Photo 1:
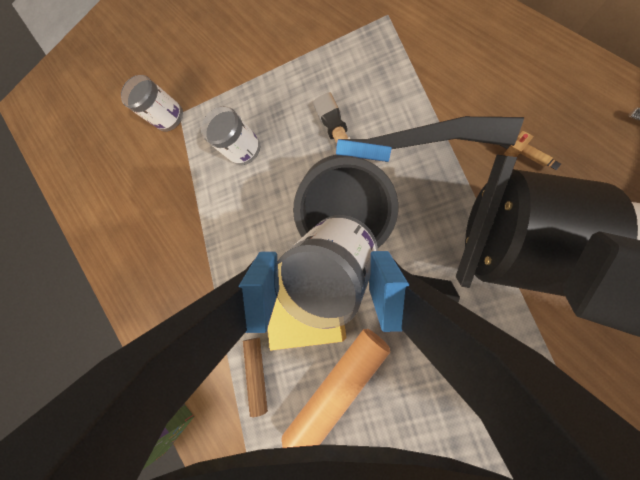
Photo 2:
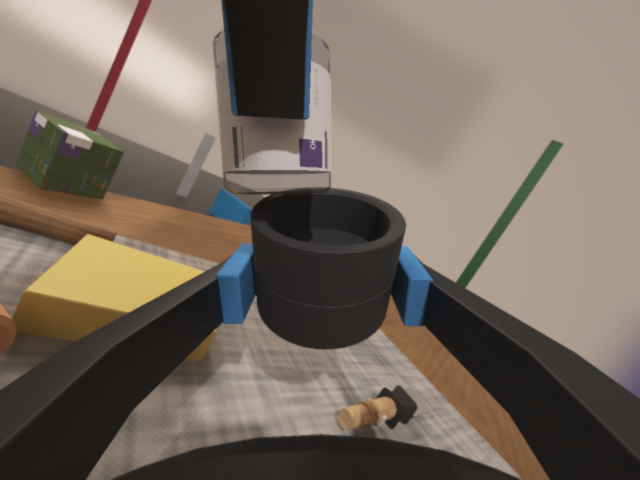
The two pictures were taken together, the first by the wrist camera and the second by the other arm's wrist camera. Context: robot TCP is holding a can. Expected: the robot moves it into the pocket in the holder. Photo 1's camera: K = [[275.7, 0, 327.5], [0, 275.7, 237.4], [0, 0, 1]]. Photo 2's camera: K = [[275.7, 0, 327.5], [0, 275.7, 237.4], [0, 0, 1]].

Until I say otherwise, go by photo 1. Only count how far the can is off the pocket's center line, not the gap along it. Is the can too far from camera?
Yes
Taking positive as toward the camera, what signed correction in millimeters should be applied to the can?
+18 mm
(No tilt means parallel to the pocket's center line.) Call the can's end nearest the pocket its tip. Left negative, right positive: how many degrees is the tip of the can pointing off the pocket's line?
18°
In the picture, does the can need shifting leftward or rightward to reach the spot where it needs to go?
It needs shifting rightward.
